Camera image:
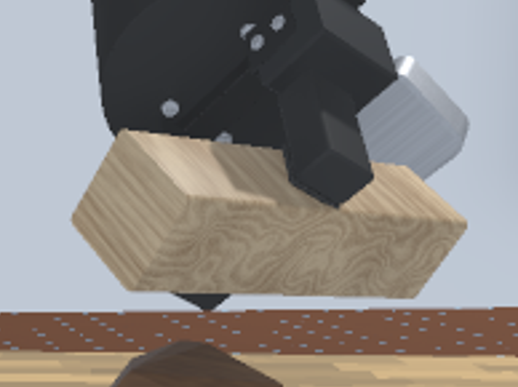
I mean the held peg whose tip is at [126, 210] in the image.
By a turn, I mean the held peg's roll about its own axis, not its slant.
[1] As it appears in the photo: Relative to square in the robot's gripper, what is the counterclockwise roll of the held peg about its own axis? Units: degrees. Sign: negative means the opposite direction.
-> +16
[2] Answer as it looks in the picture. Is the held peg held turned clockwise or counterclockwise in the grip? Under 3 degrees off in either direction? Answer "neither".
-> counterclockwise
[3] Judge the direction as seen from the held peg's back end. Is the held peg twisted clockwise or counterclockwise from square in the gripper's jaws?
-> clockwise
